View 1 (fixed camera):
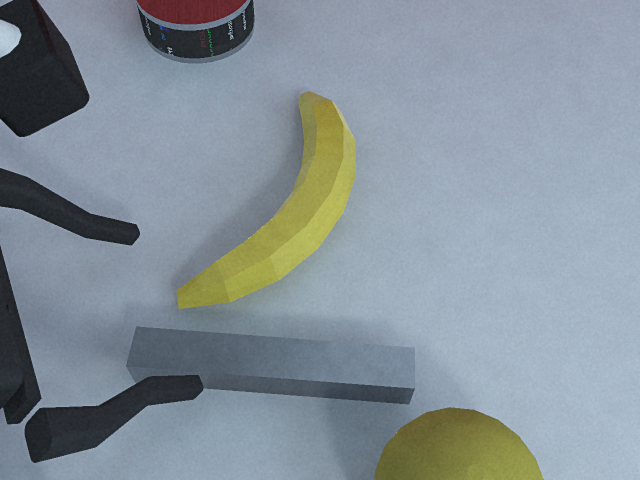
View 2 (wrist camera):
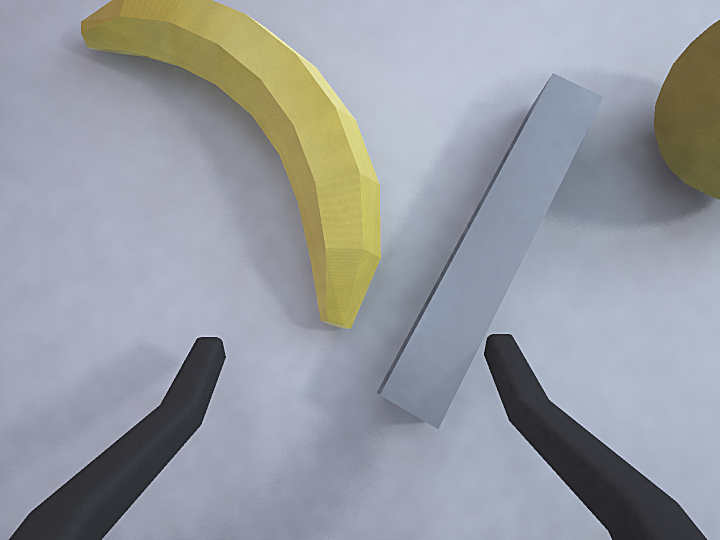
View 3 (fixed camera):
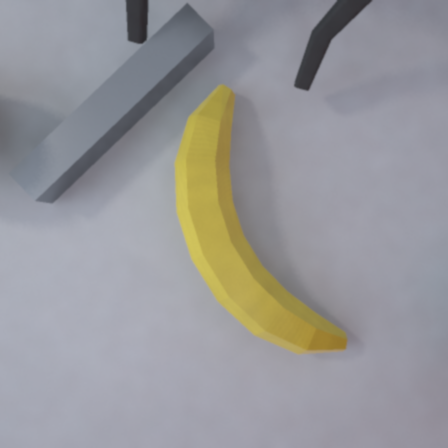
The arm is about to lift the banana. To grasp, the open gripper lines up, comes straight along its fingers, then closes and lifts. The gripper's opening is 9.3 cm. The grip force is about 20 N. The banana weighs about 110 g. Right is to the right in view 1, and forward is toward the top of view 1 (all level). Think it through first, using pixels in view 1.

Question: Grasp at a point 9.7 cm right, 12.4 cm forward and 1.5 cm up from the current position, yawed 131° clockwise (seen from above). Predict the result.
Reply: Open fingertips: (268, 106) and (412, 135)
Their height above the table: 3.4 cm
Way in: clear.
Between the pads: nothing. They close 0.2 cm short of it.
Answer: The fingers miss it, and close on air.
